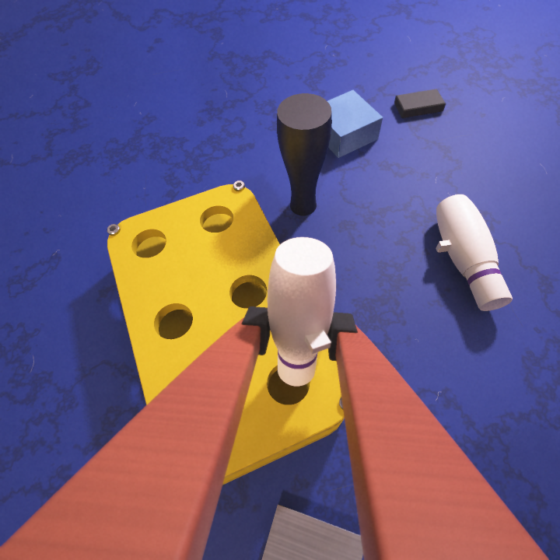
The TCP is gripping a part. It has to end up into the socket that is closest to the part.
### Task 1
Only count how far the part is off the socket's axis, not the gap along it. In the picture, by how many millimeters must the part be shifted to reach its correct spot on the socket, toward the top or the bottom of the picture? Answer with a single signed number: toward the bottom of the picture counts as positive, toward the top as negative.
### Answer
+4.6 mm

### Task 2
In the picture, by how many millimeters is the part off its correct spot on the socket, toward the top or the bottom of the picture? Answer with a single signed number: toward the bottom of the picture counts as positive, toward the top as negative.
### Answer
-4.6 mm

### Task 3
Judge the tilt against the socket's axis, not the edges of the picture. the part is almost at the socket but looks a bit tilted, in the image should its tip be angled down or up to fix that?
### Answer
its tip should be angled up.

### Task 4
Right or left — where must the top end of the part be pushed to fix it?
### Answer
It must be pushed to the left.

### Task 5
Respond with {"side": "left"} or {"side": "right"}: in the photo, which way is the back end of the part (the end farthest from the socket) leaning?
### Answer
{"side": "right"}

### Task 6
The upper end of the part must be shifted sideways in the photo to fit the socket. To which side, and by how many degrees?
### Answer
Left, 3°

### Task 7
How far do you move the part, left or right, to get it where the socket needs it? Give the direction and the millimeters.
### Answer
3.4 mm left

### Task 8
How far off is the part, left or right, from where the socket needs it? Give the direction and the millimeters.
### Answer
3.4 mm right

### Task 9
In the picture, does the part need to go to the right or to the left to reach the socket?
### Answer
It needs to go to the left.
